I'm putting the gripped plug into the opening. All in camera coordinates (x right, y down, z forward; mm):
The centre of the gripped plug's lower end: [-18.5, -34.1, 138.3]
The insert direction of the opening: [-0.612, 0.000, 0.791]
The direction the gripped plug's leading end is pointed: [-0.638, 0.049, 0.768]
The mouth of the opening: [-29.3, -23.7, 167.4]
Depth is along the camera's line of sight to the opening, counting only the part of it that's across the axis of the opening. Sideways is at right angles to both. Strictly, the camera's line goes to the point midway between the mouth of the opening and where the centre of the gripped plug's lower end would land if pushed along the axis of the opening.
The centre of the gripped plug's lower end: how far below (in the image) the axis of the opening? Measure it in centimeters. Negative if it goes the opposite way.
-1.30
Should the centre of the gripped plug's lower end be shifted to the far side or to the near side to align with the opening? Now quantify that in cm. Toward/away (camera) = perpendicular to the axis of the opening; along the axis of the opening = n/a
far side, 0.50 cm
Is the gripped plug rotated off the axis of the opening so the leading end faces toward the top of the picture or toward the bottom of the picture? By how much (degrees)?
down, 2°
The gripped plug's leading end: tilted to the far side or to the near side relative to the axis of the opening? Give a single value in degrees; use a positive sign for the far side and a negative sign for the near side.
-3
